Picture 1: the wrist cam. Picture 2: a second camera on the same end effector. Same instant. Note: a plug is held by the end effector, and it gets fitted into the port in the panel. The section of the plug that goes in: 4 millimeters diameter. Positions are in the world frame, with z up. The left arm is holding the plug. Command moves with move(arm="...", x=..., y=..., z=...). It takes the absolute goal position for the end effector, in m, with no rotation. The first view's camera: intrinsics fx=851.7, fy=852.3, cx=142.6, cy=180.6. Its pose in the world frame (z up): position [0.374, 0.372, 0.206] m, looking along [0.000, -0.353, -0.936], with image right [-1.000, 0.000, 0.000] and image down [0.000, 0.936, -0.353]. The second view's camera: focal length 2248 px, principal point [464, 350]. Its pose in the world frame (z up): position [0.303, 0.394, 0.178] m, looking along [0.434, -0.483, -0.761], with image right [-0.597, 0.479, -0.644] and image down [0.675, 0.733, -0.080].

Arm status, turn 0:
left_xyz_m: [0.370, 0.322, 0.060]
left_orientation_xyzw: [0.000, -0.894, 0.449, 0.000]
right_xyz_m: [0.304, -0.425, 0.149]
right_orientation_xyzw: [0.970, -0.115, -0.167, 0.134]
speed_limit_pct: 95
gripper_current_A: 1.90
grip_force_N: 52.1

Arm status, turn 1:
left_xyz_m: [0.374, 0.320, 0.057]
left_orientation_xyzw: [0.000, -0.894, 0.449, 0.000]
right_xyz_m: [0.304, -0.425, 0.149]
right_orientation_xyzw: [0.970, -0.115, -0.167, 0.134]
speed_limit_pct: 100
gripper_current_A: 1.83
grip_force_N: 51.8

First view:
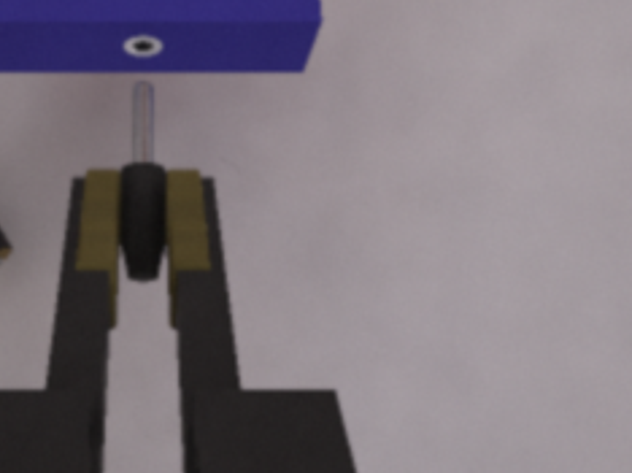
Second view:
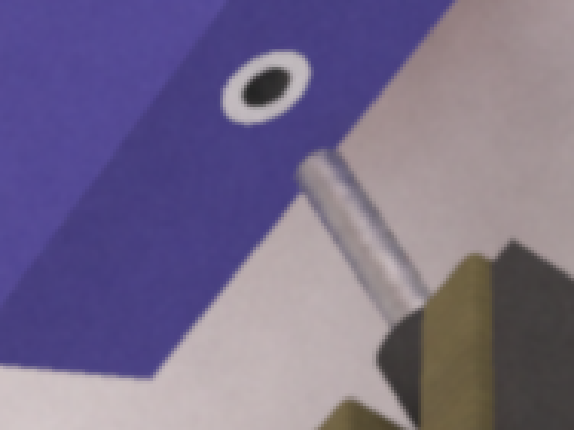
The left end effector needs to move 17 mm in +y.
move(arm="left", x=0.374, y=0.337, z=0.057)

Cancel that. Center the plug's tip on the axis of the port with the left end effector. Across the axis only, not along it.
move(arm="left", x=0.374, y=0.320, z=0.057)
